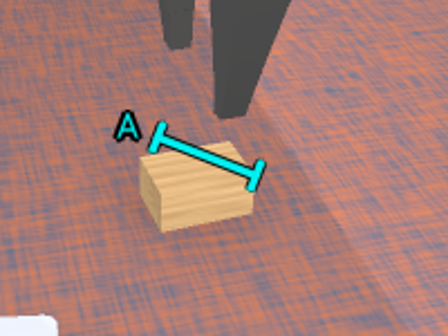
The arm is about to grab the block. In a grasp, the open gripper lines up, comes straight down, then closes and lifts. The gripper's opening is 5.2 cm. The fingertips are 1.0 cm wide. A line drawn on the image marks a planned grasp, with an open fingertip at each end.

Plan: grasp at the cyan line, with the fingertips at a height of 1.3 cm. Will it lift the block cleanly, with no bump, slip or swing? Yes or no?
No
